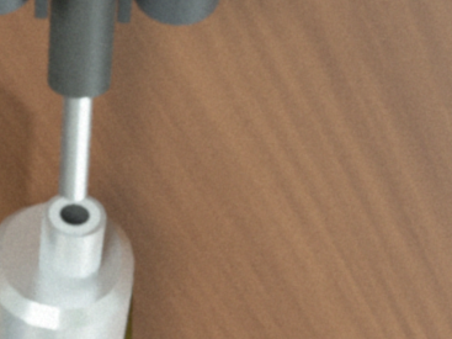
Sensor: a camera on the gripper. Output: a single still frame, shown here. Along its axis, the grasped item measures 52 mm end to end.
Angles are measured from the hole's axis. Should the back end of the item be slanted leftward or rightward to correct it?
It should be slanted rightward.
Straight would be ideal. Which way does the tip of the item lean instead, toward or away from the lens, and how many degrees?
Toward the lens, 10°
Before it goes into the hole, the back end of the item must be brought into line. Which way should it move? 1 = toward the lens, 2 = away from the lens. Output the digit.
1
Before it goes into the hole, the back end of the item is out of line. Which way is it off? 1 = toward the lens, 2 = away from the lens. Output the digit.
2
